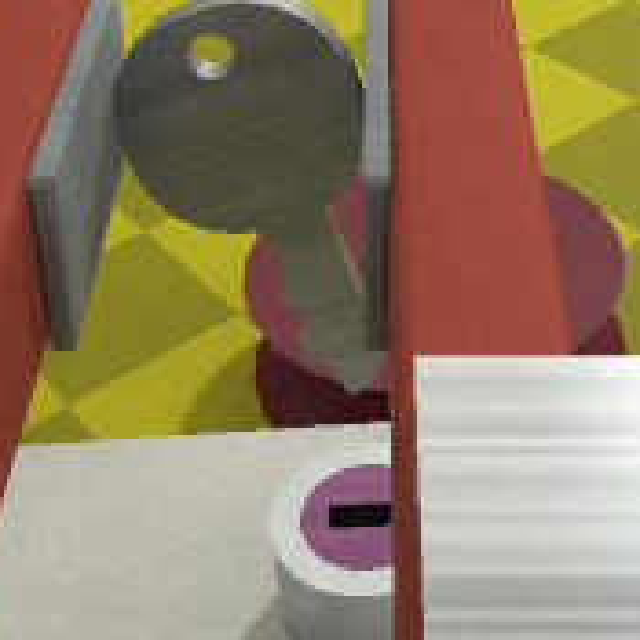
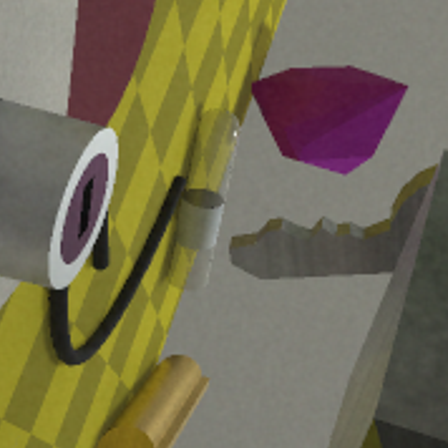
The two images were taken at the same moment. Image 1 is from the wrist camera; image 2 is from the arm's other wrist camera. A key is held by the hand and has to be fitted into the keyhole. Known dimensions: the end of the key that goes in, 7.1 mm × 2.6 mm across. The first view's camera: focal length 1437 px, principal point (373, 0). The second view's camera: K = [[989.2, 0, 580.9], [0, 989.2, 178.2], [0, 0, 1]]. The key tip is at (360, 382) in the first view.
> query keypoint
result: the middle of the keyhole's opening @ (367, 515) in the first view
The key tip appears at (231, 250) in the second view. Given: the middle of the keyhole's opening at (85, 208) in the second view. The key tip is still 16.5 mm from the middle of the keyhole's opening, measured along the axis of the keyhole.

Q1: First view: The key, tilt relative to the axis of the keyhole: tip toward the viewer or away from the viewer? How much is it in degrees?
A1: 9° toward
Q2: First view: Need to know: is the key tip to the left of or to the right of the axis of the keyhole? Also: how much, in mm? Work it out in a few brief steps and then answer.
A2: Tip at (360, 382), keyhole at (367, 515)
Gap along the axis ≈ 16.5 mm
Pushed straight in, it lands at (375, 515)
Its miss has a component of 7.2 px to the right
Scale that way ≈ 10.44 px/mm
Offset = 7.2 / 10.44 = 0.7 mm
=> 0.7 mm right
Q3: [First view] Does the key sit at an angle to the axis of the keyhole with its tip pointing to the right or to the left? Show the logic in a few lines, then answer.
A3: Tip at (360, 382)
30 mm back along its center line: (234, 97)
If it were straight, that would be at (330, 98)
The difference has a component of 96.4 px to the left
At about 12.11 px/mm, that's 96.4 / 12.11 = 8.0 mm
Its back end leans asin(8.0 / 30) = 15° that way, so its tip points to the right
=> right
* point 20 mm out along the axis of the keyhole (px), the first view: (349, 353)
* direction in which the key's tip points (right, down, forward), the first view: [0.35, 0.88, 0.31]
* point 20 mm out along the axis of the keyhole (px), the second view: (262, 252)
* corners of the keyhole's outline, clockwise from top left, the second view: (93, 174), (87, 227), (77, 241), (83, 187)
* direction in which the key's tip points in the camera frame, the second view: [-0.99, 0.04, -0.16]
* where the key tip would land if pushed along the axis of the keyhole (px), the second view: (84, 213)
